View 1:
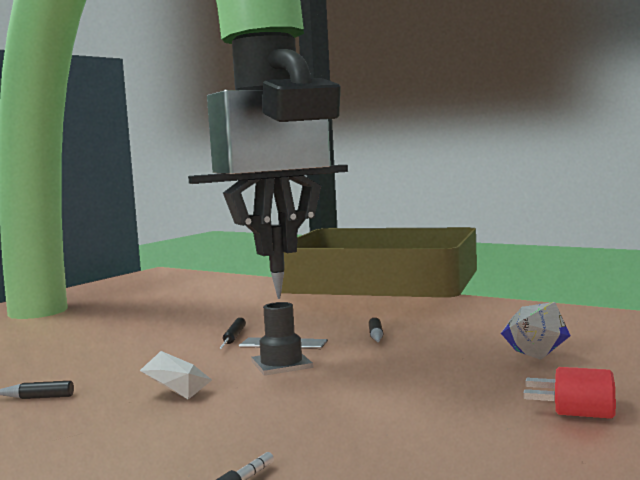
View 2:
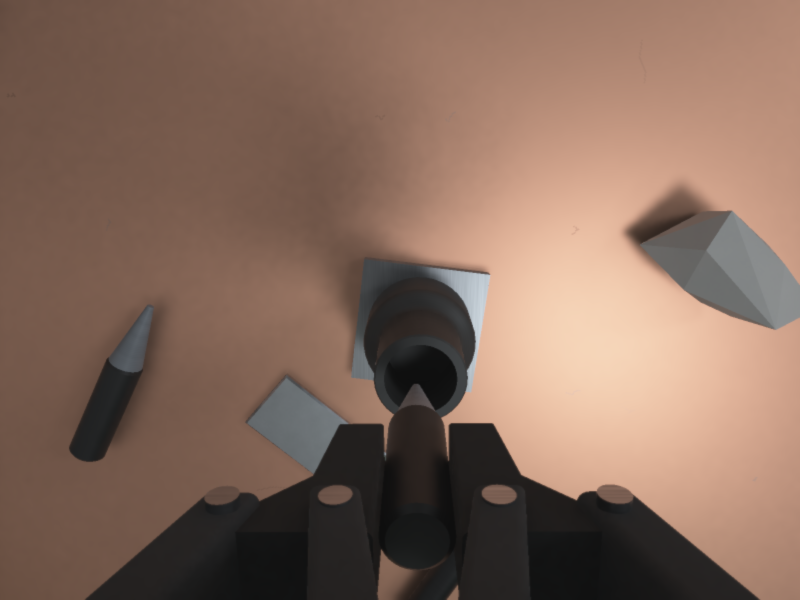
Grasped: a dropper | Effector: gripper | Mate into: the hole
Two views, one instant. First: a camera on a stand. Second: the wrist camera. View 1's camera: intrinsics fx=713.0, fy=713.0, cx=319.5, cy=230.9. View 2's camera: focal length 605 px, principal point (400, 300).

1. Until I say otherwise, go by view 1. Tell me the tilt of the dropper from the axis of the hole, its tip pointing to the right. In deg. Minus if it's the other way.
0
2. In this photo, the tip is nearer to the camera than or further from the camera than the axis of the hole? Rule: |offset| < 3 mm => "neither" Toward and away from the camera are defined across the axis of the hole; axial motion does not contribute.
neither
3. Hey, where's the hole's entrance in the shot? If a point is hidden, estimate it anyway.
(278, 305)
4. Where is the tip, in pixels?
(279, 298)
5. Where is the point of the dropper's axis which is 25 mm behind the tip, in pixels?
(277, 267)
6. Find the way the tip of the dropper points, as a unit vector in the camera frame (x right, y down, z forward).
[0.05, 0.99, 0.13]
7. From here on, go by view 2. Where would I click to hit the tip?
(416, 387)
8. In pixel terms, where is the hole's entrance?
(420, 379)
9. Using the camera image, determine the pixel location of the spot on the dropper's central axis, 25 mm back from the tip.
(416, 436)
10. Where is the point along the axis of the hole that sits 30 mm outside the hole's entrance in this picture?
(422, 436)
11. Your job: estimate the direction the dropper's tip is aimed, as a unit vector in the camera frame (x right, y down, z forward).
[0.02, -0.25, 0.97]
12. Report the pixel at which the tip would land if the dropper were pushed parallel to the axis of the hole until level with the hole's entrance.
(416, 380)
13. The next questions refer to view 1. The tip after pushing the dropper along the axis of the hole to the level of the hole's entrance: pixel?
(279, 304)
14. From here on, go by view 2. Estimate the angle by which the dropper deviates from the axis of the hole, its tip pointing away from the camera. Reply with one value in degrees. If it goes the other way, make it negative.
0
